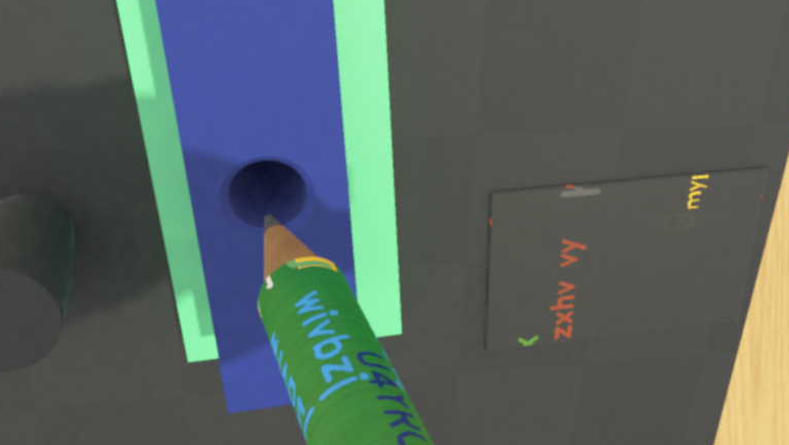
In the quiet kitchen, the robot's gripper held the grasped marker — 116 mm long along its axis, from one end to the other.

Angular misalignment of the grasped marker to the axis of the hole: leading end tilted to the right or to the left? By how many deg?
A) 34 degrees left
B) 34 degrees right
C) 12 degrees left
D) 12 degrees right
C

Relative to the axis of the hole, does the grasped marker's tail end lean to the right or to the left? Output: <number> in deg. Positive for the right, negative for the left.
12

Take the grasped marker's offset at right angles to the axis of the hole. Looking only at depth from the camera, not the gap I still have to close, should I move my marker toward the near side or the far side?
Toward the near side.
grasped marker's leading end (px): (268, 218)
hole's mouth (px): (267, 198)
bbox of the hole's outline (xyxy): [227, 163, 307, 232]
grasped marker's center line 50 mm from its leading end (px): (327, 350)
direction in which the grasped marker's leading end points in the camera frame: [-0.37, -0.43, 0.83]
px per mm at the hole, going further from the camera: 3.6
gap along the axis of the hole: 6.8 mm
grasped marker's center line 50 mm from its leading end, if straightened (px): (271, 359)
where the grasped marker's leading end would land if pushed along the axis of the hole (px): (268, 203)
